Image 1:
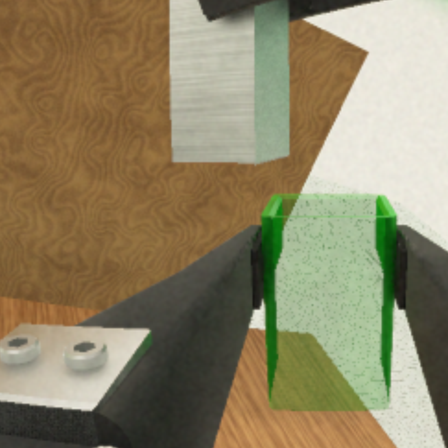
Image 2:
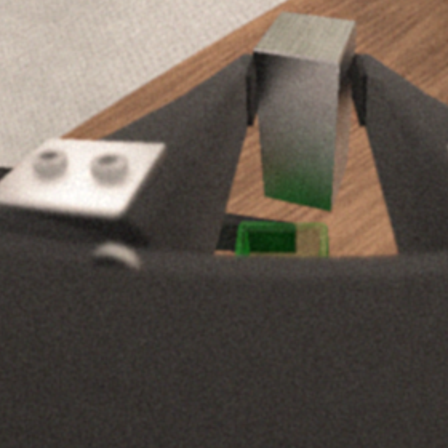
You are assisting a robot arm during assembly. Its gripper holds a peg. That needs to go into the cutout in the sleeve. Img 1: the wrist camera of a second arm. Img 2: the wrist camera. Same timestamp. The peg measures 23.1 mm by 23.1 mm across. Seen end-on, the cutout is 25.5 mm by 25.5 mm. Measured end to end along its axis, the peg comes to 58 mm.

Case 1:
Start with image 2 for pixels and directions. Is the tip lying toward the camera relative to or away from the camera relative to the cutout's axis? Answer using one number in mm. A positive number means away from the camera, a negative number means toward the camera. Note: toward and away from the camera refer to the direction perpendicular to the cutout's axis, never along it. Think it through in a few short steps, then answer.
Image 2: tip at (307, 181), cutout at (281, 258)
Image 1: tip at (233, 160), cutout at (329, 204)
Let g be the gap along the axis, d the offset away from image 2's camera, and s the offset to the right in image 2
s ≈ 9.3 mm
In image 2 it looks 26.0 mm out along the axis: 0.56 g + 0.83 d - 0.04 s = 26.0
In image 1 it looks 11.7 mm out along the axis: 0.98 g - 0.01 d + 0.18 s = 11.7
Solving: g = 10.5 mm, d = 24.7 mm
Answer: 24.7
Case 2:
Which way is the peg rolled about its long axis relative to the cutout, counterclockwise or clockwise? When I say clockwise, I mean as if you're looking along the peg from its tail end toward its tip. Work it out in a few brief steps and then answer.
Across its tip, its midline runs from (277, 175) to (337, 188)
Matched to the cutout, that would run from (275, 181) to (338, 181)
So it's rolled about 16° clockwise
Answer: Clockwise
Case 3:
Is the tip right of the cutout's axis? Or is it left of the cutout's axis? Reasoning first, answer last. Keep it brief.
Tip at (307, 181), cutout at (281, 258)
Gap along the axis ≈ 10.4 mm
Pushed straight in, it lands at (307, 201)
Its miss has a component of 27.3 px right
Scale that way ≈ 2.92 px/mm
Offset = 27.3 / 2.92 = 9.3 mm
Answer: Right
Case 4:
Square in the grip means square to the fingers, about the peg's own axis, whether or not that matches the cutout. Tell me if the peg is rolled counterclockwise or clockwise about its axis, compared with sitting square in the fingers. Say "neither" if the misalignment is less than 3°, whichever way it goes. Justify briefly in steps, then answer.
Across its tip, its midline runs from (277, 175) to (337, 188)
Square in the fingers, that would run from (275, 181) to (338, 181)
So it's rolled about 16° clockwise
Answer: Clockwise
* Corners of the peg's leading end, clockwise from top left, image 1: (175, 164), (215, 155), (286, 156), (254, 165)
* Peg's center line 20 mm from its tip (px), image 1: (231, 83)
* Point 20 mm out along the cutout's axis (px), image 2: (279, 221)
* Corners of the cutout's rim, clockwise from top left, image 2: (246, 227), (320, 228), (321, 291), (239, 290)
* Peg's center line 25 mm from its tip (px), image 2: (307, 127)
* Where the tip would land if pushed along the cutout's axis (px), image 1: (234, 198)
